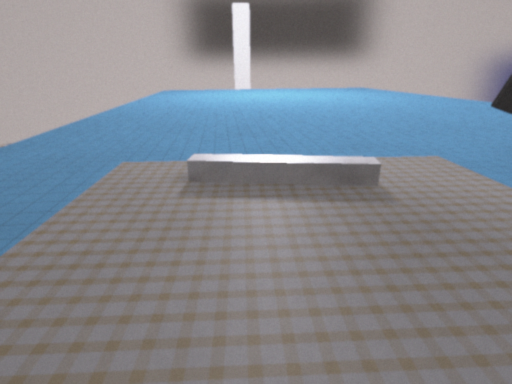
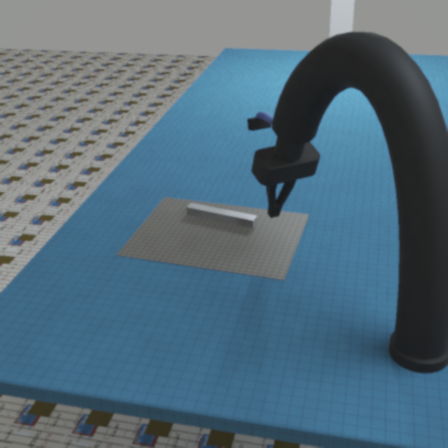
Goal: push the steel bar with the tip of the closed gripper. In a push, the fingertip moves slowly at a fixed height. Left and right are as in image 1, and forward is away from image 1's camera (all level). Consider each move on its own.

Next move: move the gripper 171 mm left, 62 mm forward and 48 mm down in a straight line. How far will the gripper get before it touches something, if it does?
About 166 mm

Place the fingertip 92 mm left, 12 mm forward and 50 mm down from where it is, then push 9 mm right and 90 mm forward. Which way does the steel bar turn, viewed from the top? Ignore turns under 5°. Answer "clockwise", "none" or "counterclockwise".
counterclockwise

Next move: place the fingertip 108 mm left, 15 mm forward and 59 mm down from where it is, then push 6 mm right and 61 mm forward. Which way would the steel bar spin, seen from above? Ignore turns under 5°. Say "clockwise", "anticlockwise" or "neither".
anticlockwise

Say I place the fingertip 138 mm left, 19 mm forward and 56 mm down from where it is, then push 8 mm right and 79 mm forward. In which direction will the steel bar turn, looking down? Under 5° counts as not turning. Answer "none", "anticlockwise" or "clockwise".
clockwise

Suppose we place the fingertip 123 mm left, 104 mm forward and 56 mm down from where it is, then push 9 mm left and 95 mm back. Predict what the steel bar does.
It slides, and turns clockwise by about 45° (seen from above).

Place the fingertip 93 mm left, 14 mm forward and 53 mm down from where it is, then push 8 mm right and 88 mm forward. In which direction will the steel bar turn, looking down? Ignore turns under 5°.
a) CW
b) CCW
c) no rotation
b

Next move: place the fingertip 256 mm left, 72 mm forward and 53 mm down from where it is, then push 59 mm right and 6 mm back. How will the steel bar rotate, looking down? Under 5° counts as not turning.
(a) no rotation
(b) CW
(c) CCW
a

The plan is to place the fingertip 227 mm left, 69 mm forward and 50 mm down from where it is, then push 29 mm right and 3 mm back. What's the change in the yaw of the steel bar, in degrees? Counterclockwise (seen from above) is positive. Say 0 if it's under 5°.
0
